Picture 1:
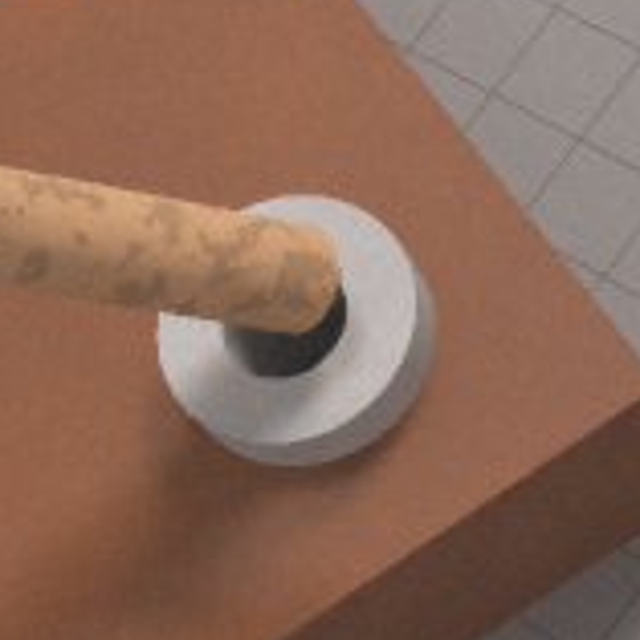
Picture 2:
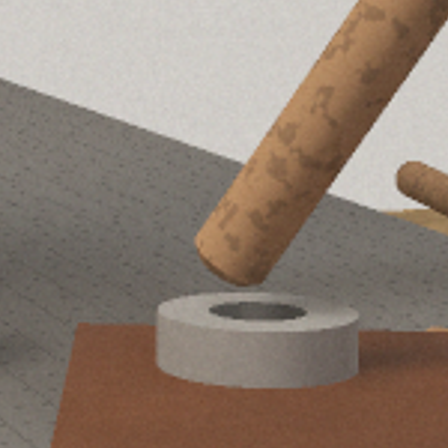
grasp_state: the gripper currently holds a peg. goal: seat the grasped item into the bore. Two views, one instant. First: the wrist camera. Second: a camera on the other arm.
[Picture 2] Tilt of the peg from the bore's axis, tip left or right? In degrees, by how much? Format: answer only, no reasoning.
left, 32°

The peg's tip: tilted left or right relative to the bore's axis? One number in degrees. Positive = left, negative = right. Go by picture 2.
+32

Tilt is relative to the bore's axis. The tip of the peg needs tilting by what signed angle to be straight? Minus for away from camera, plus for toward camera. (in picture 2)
+13°

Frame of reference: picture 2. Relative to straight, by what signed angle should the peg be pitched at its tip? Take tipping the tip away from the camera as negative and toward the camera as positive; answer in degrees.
+13°

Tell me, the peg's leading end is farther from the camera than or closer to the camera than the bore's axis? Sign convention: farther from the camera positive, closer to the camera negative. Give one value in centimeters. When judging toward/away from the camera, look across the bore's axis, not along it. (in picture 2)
+0.13

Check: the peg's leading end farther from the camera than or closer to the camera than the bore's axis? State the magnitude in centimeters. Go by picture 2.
farther, 0.13 cm
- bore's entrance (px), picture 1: (283, 318)
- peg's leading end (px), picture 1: (314, 282)
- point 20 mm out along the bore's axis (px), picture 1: (210, 235)
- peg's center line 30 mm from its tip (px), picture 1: (27, 231)
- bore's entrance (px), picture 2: (257, 311)
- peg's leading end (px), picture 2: (222, 268)
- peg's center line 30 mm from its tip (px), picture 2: (361, 69)
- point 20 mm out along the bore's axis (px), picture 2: (260, 145)
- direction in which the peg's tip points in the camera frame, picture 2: [-0.49, 0.80, 0.33]
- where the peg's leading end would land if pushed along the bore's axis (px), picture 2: (222, 308)
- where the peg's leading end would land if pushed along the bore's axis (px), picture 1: (330, 301)

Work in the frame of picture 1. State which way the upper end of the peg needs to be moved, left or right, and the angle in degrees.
Right, 34 degrees

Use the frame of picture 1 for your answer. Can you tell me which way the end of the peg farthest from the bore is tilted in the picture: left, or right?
Left

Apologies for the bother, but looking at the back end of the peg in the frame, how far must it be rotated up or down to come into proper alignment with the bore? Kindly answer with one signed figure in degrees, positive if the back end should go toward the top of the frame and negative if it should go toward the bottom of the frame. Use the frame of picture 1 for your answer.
+3°

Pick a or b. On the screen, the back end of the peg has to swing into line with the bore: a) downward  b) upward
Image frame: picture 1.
b
